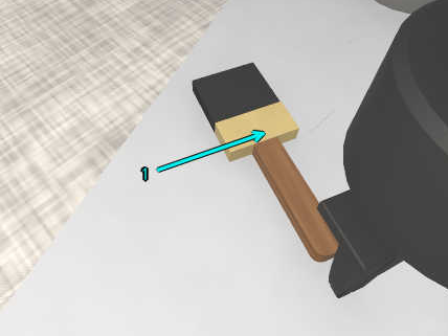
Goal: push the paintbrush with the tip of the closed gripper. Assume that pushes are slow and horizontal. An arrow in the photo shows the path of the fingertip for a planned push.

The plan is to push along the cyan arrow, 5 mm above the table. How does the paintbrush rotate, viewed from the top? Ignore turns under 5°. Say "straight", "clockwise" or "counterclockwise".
straight
